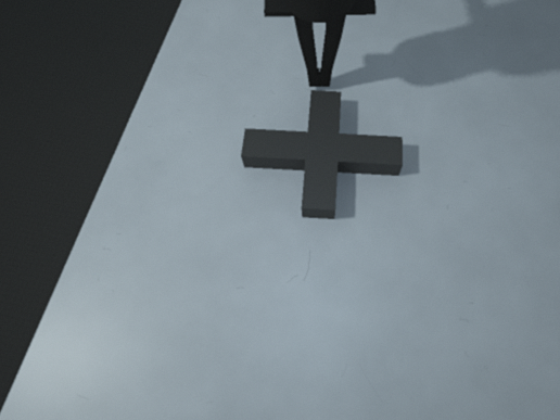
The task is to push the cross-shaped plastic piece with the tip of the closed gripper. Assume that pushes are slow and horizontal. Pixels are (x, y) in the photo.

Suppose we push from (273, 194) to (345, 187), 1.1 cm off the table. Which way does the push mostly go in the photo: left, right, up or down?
right

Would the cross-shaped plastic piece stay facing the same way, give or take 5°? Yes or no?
No
